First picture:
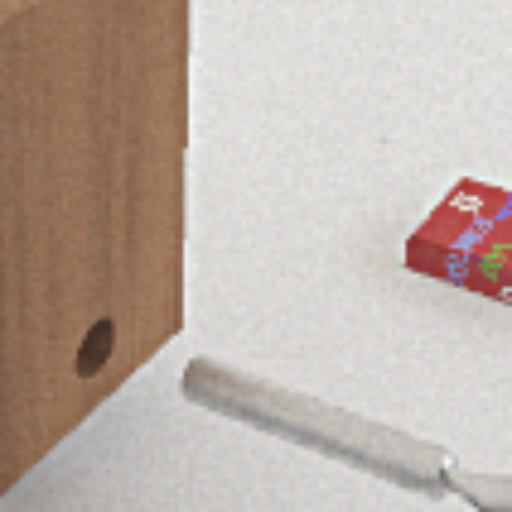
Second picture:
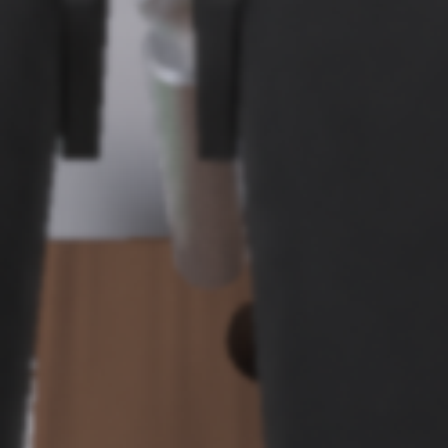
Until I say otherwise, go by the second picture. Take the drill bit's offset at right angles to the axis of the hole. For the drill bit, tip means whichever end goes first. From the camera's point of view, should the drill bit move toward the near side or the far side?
Toward the near side.
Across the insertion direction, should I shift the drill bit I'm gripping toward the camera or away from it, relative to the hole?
I should shift it toward the camera.
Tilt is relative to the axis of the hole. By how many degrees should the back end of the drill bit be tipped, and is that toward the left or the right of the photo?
3°, toward the right.
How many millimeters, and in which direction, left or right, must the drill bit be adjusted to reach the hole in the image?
5.9 mm, right
